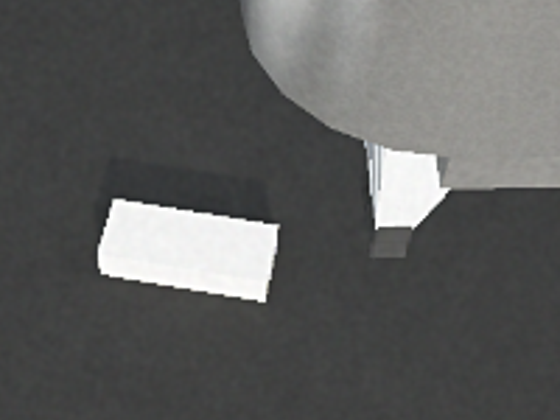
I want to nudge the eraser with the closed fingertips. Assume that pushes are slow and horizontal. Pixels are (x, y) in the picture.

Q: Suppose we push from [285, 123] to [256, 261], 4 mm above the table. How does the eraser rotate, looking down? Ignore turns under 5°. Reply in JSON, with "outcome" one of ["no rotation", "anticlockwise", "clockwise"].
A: {"outcome": "clockwise"}
